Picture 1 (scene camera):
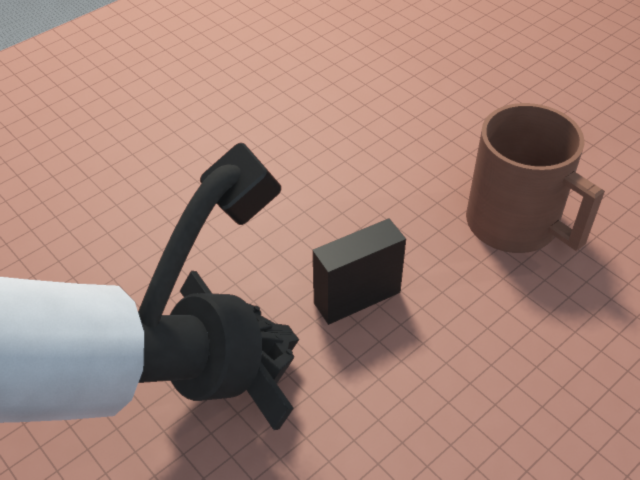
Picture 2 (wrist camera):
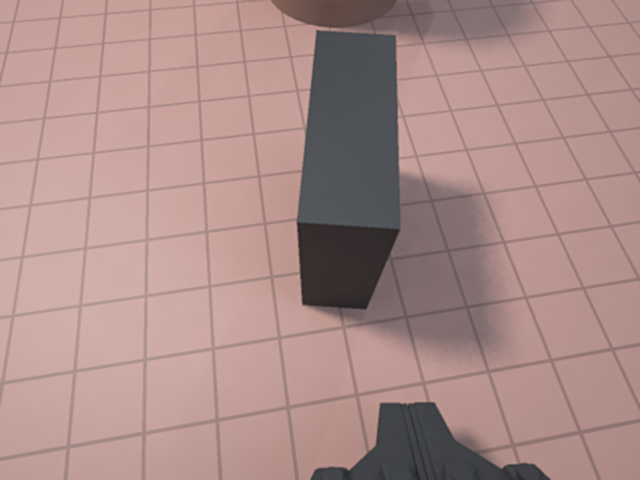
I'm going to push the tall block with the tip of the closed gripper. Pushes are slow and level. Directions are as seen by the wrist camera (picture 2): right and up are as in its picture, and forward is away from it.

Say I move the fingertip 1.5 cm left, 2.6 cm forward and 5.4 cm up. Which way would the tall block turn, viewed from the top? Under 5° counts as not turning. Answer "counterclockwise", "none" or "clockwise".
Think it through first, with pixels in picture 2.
The push goes from (403, 429) to (346, 240).
In picture 2, it goes mostly up.
The center of mass is at (344, 184). Projected to the push's height, it's at (340, 209).
The push's line passes through the center of mass.
Pushing up, through the center of mass, slides it with almost no turn.
Answer: none
